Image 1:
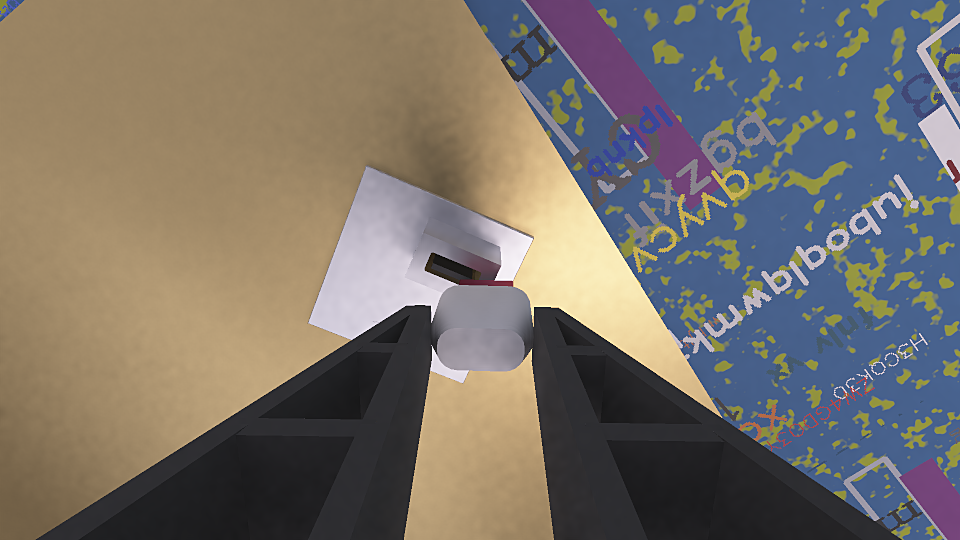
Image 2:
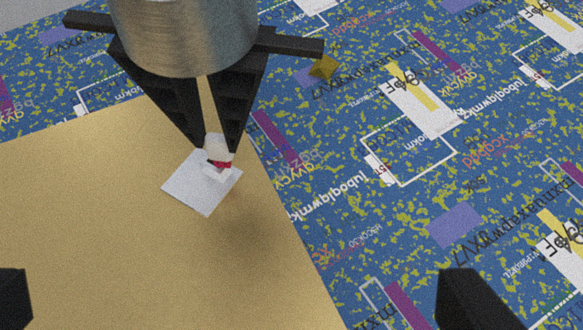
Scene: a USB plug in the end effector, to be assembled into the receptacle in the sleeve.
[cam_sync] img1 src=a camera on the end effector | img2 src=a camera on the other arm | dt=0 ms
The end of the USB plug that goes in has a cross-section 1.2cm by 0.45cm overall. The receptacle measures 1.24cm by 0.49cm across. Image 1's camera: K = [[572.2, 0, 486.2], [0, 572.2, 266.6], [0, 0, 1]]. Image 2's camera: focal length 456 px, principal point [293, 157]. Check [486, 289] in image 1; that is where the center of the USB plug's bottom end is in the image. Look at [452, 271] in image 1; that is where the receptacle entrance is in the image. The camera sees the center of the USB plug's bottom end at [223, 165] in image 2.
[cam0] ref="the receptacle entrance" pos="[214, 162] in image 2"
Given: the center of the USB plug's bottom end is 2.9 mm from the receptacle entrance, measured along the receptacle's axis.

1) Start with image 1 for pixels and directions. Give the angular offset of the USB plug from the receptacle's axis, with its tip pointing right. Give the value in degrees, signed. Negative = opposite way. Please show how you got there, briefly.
Tip at [486, 289]
30 mm back along its center line: [481, 343]
If it were straight, that would be at [485, 351]
The difference has a component of 4.9 px left
At about 5.74 px/mm, that's 4.9 / 5.74 = 0.9 mm
Its tail end leans asin(0.9 / 30) = 2° that way, so its tip points right
Answer: 2

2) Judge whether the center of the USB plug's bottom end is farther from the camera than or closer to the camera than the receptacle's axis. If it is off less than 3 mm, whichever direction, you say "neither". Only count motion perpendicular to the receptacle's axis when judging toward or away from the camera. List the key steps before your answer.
Image 1: tip at [486, 289], receptacle at [452, 271]
Image 2: tip at [223, 165], receptacle at [214, 162]
Let g be the gap along the axis, d the offset away from image 1's camera, and s the offset to the right in image 1
s ≈ 7.9 mm
In image 1 it looks 2.5 mm out along the axis: 0.34 g + 0.94 d - 0.08 s = 2.5
In image 2 it looks -3.7 mm out along the axis: 0.55 g - 0.71 d - 0.45 s = -3.7
Solving: g = 2.8 mm, d = 2.3 mm
Answer: neither

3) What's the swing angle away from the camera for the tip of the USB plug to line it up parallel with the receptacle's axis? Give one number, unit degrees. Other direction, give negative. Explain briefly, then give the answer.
If it were straight, the USB plug would be seen about 21° from end-on
It's seen about 18° from end-on
Its tail end leans 21 - 18 = 3° closer to the camera, so its tip points farther from the camera
Answer: -3

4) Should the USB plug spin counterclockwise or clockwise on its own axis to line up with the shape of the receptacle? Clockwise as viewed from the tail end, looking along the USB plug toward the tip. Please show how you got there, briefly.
Across its tip, its midline runs from [459, 288] to [513, 290]
Matched to the receptacle, that would run from [461, 278] to [510, 299]
So it's rolled about 23° counterclockwise
Answer: clockwise

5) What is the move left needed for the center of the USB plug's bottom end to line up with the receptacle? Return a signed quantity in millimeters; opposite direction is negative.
7.9

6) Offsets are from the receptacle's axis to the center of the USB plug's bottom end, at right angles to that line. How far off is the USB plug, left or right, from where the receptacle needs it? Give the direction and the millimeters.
7.9 mm right

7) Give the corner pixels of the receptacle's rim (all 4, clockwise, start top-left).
[431, 251], [482, 272], [473, 290], [423, 270]

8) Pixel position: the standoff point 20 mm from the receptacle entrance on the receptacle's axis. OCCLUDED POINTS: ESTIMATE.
[446, 305]

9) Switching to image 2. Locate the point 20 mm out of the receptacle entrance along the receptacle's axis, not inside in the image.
[210, 147]

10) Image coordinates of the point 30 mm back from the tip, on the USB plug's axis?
[216, 140]

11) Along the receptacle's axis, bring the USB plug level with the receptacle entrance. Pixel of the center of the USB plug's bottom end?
[223, 167]

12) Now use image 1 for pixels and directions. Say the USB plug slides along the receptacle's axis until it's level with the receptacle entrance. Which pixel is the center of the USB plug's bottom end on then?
[486, 284]

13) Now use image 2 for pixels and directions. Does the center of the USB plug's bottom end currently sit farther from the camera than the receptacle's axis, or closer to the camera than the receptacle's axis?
closer

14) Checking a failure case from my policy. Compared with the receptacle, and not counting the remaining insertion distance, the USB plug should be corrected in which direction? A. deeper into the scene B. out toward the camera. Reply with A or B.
A
